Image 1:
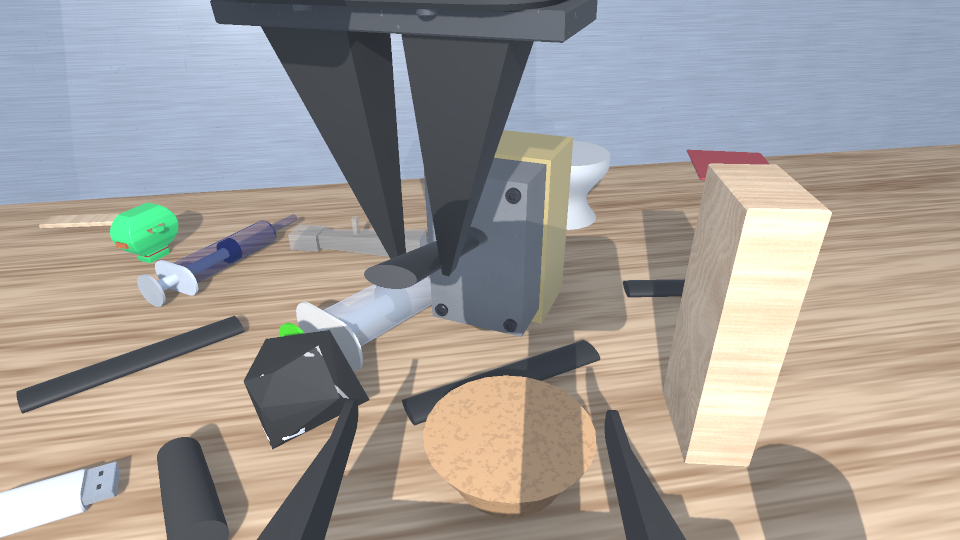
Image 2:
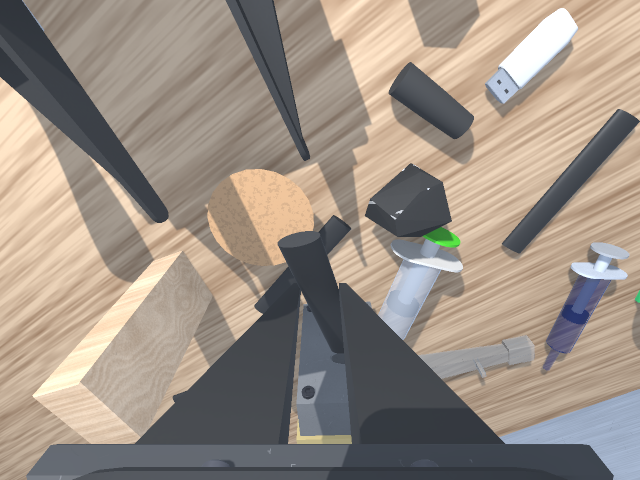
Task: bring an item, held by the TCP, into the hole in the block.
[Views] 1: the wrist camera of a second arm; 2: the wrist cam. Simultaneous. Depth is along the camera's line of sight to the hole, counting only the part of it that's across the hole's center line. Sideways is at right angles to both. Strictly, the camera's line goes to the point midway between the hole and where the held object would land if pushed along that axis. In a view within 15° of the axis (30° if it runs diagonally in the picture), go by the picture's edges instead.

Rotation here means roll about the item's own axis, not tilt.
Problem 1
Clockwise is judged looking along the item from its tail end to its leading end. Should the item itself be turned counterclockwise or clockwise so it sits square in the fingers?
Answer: Clockwise
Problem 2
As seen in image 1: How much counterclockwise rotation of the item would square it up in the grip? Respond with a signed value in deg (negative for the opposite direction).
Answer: -4
